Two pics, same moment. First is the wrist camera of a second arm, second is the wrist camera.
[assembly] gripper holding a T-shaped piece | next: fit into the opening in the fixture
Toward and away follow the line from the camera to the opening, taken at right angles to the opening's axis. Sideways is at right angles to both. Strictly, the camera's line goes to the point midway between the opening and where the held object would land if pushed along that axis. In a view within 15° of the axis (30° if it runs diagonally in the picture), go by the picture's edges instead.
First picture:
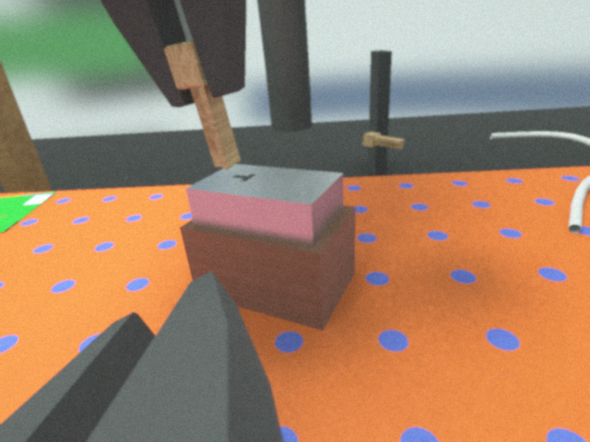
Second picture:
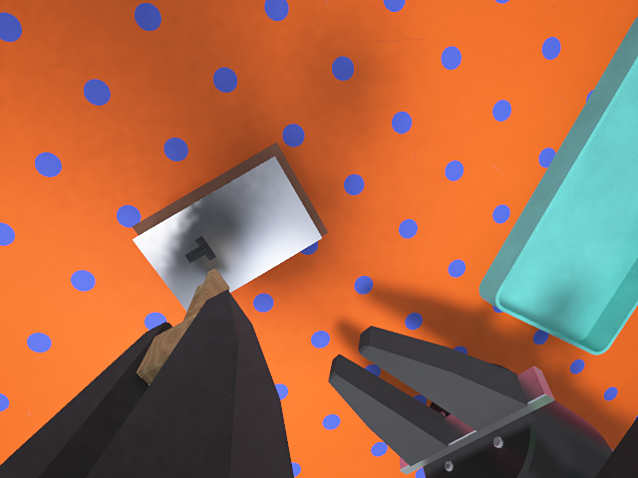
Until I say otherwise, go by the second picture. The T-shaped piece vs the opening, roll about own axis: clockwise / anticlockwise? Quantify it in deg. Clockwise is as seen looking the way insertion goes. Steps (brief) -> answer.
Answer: Across its tip, its midline runs from (204, 274) to (219, 293)
Matched to the opening, that would run from (204, 274) to (219, 293)
So it's rolled about 0°
Answer: 0°

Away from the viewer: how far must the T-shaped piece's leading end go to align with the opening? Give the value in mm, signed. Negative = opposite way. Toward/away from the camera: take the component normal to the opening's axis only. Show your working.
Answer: The second picture: tip at (211, 284), opening at (198, 252)
The first picture: tip at (225, 164), opening at (242, 176)
Let g be the gap along the axis, d the offset away from the second picture's camera, and s the offset to the right in the second picture
s ≈ 10.7 mm
In the second picture it looks 8.1 mm out along the axis: 0.3 g + 0.95 d - 0.11 s = 8.1
In the first picture it looks 6.8 mm out along the axis: 0.95 g + 0.02 d - 0.32 s = 6.8
Solving: g = 10.6 mm, d = 6.4 mm
Answer: -6.4

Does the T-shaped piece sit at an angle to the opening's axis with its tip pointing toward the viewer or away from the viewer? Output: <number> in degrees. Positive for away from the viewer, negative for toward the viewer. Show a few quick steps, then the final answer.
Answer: If it were straight, the T-shaped piece would be seen about 21° from end-on
It's seen about 29° from end-on
Its tail end leans 29 - 21 = 8° away from the viewer, so its tip points toward the viewer
Answer: -8
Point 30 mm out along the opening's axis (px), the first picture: (234, 119)
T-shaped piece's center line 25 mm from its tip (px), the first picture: (210, 114)
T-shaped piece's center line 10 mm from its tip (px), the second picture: (207, 296)
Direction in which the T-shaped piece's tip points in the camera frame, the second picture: [-0.12, -0.34, 0.93]
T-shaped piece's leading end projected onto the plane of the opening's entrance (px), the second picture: (214, 275)
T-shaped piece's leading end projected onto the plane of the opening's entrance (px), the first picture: (229, 185)

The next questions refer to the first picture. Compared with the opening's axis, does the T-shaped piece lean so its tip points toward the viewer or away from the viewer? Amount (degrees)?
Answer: 1° away

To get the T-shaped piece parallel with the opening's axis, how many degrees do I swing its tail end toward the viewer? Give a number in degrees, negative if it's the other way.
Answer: -1
